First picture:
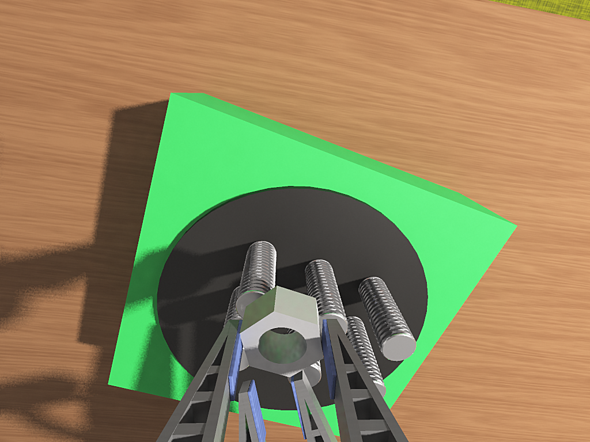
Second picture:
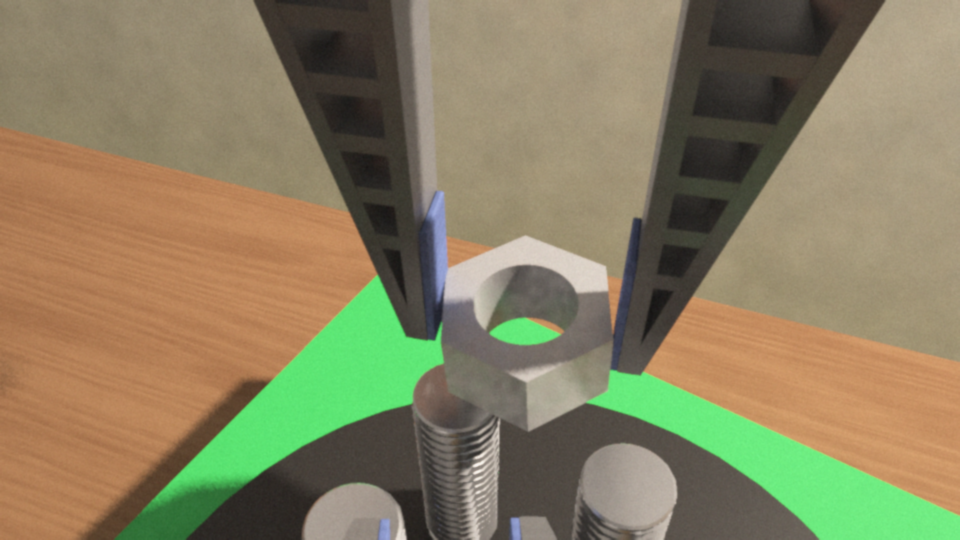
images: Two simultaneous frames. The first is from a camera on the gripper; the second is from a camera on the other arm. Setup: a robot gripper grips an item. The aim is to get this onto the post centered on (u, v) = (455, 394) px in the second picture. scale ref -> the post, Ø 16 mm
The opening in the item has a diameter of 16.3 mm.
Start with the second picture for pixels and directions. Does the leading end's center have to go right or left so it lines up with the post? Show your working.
Leading end at x=527, y=355, post at x=455, y=394
Gap along the axis ≈ 10.1 mm
Pushed straight on, it lands at x=525, y=391
Its miss has a component of 69.6 px right
Scale that way ≈ 5.67 px/mm
Offset = 69.6 / 5.67 = 12.3 mm
Answer: Left

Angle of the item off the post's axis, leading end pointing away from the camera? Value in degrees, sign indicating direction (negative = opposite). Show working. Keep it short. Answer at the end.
If it were straight, the item would be seen about 38° from end-on
It's seen about 37° from end-on
Its tail end leans 38 - 37 = 1° toward the camera, so its leading end points away from the camera
Answer: 1
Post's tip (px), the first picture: x=254, y=307
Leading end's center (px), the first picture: x=284, y=317
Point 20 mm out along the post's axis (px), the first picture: x=249, y=344
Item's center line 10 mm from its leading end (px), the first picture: x=282, y=338
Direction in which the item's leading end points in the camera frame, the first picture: [0.01, -0.41, 0.91]
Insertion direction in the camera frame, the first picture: [-0.03, -0.38, 0.93]
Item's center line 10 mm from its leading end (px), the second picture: x=526, y=317
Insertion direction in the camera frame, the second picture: [0.01, 0.70, 0.71]
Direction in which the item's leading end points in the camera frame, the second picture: [0.06, 0.68, 0.73]
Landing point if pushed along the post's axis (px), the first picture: x=284, y=300
